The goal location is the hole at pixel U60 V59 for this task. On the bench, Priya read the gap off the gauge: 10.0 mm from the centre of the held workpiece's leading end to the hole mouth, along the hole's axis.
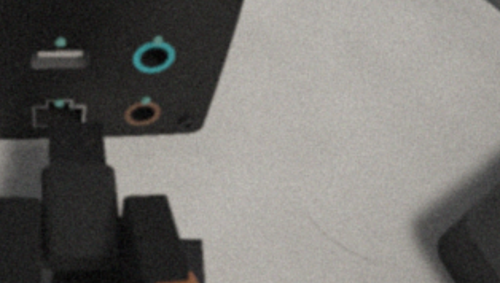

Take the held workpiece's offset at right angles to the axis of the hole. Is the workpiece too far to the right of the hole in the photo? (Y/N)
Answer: Y

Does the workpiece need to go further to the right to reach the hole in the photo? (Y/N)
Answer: N

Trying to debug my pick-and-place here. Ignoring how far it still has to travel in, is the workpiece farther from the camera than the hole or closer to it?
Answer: Farther

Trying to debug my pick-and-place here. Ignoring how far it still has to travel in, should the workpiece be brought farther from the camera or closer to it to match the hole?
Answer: Closer

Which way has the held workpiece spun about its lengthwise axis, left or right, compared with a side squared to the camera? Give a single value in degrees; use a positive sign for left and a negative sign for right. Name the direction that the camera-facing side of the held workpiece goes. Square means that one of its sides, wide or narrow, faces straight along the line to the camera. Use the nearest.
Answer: -5

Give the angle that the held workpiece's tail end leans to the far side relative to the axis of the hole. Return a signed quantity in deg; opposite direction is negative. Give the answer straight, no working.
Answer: 0

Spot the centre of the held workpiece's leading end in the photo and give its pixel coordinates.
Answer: [75, 127]

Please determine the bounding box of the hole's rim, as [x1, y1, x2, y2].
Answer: [31, 50, 89, 68]

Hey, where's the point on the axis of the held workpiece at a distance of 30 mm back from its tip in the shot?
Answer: [81, 250]

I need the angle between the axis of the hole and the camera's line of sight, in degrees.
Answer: 45°

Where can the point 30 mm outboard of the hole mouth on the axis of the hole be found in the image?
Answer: [66, 174]

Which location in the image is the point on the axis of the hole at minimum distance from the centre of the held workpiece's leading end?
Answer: [62, 93]

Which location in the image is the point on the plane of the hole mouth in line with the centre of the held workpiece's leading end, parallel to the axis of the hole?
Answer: [72, 94]
